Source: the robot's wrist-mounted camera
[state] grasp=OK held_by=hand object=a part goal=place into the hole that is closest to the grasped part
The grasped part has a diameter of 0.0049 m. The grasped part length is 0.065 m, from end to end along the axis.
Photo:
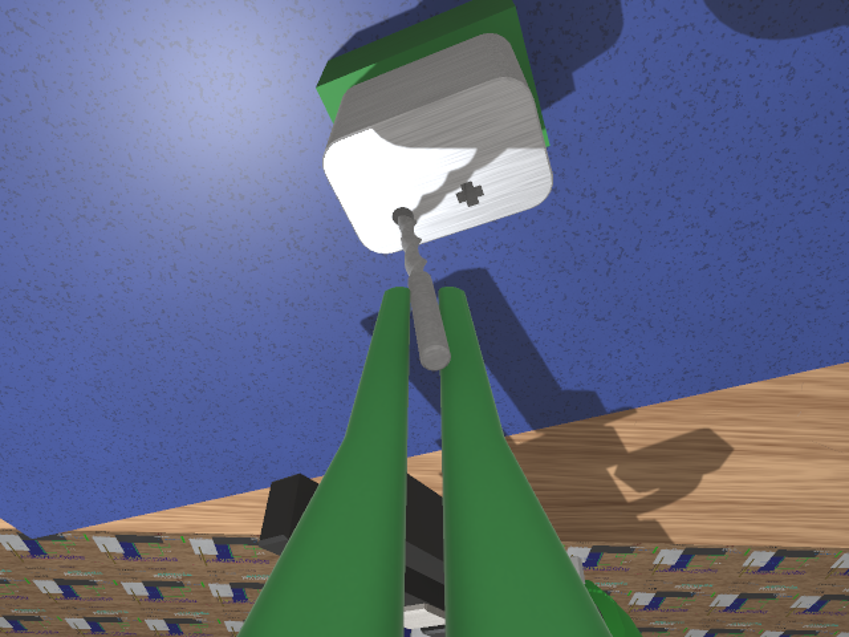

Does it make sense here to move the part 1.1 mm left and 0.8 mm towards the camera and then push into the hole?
Not yet. Swing the part's rear end 5 deg left and 10 deg away from the camera, pivoting on its leading end. Then make that move, and guide it straight in.
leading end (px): (407, 220)
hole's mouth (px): (403, 216)
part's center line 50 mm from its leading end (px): (426, 314)
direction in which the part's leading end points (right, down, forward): [-0.10, -0.49, 0.87]
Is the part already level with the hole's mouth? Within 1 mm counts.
yes
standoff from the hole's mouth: 0.4 mm
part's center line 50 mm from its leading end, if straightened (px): (400, 353)
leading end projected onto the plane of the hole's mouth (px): (407, 219)
